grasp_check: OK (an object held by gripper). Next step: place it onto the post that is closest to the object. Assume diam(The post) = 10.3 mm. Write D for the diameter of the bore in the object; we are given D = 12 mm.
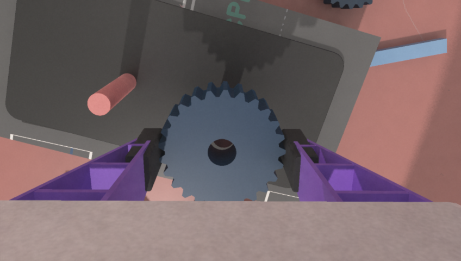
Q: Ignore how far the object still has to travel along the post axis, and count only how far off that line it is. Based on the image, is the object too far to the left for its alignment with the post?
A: Yes
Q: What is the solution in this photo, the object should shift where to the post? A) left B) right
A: B
